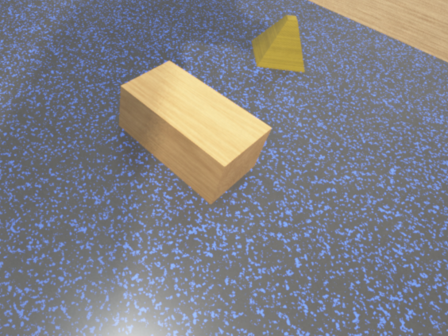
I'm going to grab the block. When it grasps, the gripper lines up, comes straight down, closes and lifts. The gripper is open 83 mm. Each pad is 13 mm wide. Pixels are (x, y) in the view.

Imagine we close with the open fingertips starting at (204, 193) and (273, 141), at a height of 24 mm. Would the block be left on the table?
No.
